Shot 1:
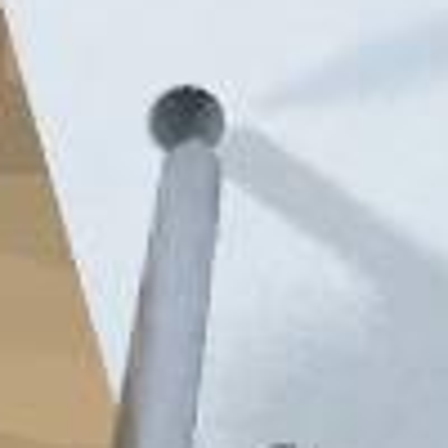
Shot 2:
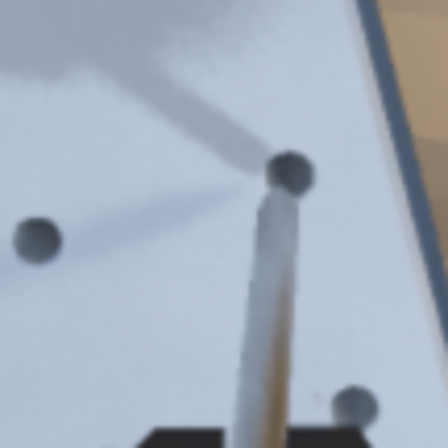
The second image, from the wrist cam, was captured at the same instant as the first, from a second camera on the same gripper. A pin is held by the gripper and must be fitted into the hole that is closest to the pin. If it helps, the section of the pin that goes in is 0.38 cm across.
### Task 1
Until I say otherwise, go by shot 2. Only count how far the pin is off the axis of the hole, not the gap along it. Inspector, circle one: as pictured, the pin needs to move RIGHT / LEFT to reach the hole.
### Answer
Right
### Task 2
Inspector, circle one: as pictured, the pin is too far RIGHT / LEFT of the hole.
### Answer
Left
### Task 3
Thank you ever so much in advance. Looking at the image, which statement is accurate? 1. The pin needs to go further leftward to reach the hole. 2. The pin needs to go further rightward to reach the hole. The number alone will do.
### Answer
2
